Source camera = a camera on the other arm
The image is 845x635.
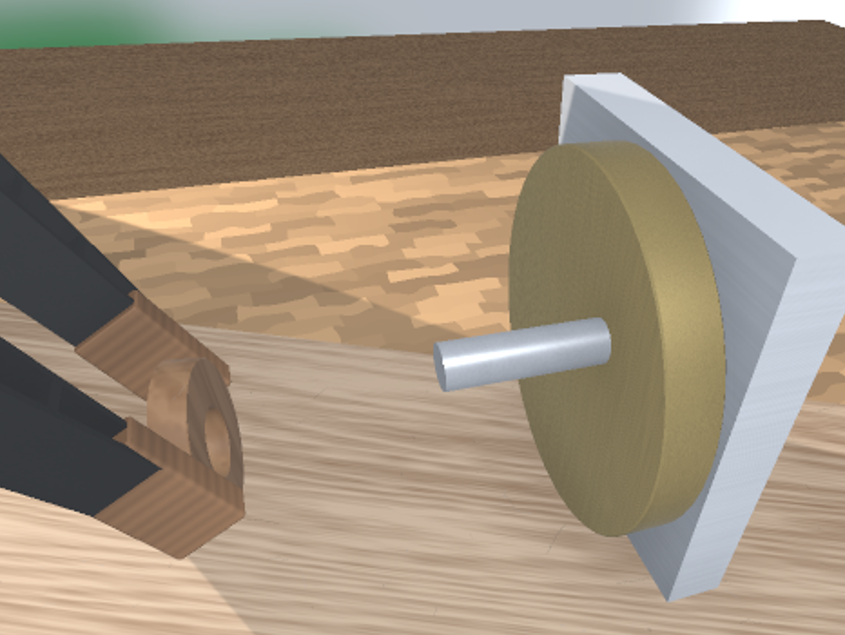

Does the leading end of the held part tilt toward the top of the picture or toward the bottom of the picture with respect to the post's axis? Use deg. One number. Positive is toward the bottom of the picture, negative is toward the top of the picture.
5.6

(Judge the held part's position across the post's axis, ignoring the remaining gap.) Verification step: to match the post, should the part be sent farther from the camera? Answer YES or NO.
YES

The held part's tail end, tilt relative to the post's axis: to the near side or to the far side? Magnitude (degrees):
Far side, 9.0°

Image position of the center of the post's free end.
(439, 367)

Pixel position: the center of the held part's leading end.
(218, 442)

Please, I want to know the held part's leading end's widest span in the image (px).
168 px

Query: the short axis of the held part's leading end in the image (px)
52 px

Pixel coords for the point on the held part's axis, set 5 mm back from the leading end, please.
(198, 443)

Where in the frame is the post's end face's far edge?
(435, 369)

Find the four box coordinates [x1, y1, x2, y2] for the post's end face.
[433, 342, 446, 392]

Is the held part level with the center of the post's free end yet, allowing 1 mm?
No

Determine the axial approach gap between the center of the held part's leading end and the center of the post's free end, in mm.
63.0 mm

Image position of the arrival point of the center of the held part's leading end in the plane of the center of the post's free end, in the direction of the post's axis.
(453, 399)

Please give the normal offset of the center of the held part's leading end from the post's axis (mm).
15.4 mm
